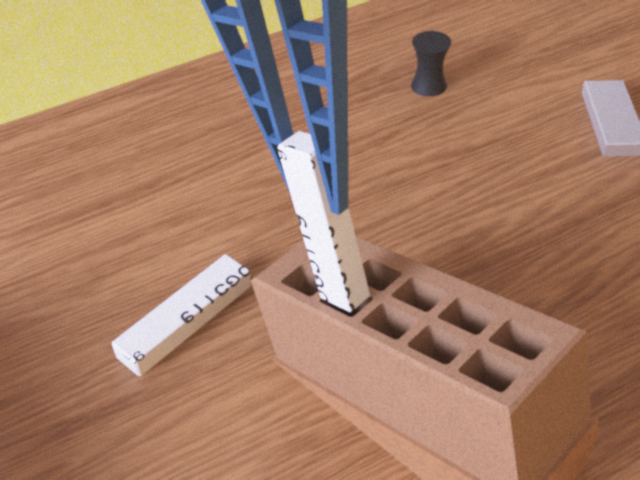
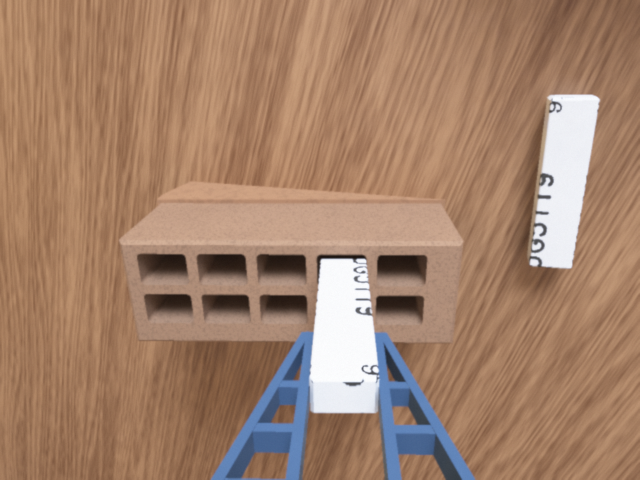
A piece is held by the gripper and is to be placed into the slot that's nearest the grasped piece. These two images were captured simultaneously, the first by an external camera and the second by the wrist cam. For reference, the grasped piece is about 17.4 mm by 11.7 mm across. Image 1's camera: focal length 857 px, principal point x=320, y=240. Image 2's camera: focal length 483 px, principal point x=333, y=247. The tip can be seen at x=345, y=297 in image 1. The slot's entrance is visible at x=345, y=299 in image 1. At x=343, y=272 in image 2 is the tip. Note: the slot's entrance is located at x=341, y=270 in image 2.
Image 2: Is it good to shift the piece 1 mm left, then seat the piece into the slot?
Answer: Yes. It's already straight, so go ahead.
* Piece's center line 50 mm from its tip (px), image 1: x=318, y=194
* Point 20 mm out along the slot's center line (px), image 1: x=335, y=260
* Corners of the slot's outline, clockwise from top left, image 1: x=317, y=301, x=340, y=282, x=374, y=298, x=351, y=318
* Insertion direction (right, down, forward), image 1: [0.21, 0.79, 0.58]
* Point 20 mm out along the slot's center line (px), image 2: x=341, y=295
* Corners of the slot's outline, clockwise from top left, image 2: x=316, y=254, x=366, y=254, x=365, y=286, x=317, y=285
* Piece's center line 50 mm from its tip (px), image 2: x=343, y=346
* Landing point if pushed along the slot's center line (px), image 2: x=343, y=271
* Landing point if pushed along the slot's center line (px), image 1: x=345, y=298
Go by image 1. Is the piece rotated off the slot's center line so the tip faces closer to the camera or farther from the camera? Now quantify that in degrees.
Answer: Closer, 0.3°
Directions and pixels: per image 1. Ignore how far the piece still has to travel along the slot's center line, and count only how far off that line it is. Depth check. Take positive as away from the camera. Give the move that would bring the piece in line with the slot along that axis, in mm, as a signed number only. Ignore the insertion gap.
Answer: -1
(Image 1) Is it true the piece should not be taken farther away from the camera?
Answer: Yes
